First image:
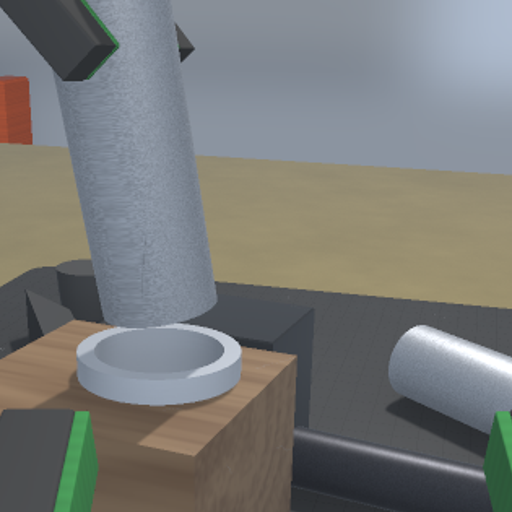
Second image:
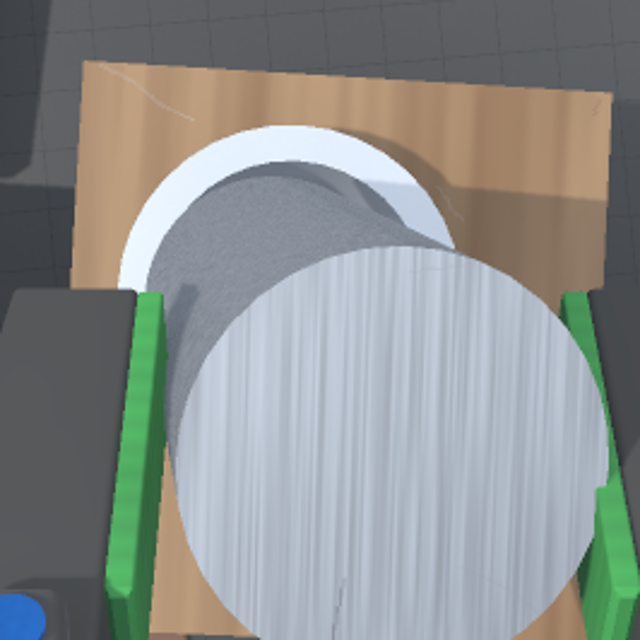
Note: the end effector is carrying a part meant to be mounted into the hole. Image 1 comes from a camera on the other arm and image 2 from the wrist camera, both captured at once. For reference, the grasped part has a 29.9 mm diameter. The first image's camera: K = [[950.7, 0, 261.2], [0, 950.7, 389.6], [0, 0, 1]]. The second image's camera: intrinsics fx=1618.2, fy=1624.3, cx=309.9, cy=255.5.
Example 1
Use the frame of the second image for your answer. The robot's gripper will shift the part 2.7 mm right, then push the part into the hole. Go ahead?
Not yet. Tilt the part's tail end 4 degrees left and 8 degrees up in the image, pivoting on its tip. Then make that move, and slide it straight in.
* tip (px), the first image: (160, 307)
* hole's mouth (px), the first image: (159, 349)
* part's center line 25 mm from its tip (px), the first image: (143, 213)
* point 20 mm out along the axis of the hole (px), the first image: (158, 275)
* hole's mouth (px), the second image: (290, 297)
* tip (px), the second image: (271, 303)
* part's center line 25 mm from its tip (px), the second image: (296, 336)
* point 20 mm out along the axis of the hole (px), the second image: (298, 296)
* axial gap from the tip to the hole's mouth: 10.7 mm
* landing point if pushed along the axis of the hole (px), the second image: (269, 303)
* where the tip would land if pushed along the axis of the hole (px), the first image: (161, 345)
